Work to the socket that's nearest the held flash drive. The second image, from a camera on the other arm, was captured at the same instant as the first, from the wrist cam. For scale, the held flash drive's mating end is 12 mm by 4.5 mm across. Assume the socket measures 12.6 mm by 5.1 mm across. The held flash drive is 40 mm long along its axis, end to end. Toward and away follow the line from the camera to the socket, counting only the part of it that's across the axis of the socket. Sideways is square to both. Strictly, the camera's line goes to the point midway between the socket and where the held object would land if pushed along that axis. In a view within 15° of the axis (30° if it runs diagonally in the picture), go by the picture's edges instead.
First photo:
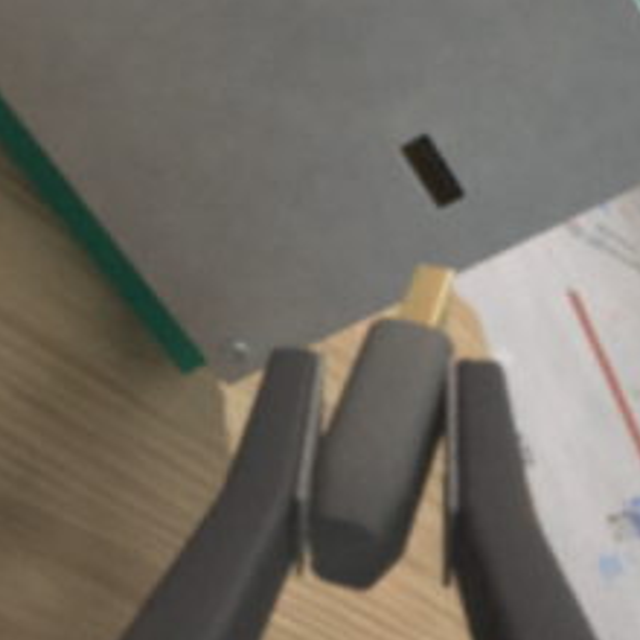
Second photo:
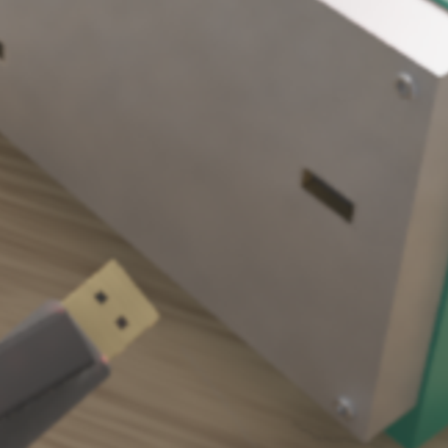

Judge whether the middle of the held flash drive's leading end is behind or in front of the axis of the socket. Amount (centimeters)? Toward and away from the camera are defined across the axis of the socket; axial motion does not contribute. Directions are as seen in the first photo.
in front, 0.3 cm
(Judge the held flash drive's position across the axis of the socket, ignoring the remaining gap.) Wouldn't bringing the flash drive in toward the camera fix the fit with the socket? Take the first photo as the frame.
No
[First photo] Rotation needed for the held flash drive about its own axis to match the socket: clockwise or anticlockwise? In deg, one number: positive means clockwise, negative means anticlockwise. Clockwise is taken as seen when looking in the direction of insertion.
-33
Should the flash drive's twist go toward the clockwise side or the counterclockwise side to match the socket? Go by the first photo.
counterclockwise
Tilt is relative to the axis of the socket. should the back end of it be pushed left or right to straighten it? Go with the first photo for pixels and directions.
right
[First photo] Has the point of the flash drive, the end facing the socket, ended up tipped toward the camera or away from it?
Toward the camera
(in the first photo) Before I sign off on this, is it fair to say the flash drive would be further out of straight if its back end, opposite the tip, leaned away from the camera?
Yes
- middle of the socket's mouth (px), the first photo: x=432, y=171
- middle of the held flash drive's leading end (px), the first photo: x=434, y=303
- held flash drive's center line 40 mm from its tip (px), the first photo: x=343, y=552
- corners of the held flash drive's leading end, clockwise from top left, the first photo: x=418, y=262, x=454, y=269, x=449, y=342, x=415, y=335
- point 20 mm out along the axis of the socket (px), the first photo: x=432, y=233
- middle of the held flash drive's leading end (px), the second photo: x=134, y=290
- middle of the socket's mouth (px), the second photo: x=327, y=195
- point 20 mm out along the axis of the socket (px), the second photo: x=248, y=243
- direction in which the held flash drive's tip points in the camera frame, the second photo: [0.73, -0.56, 0.38]
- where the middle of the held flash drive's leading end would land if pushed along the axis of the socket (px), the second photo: x=318, y=179
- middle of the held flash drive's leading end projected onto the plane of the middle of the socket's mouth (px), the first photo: x=434, y=152
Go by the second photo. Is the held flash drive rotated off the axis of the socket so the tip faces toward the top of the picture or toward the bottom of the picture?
up
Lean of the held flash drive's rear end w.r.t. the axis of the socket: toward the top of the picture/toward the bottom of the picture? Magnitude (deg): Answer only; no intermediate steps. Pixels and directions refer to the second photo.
down, 9 deg
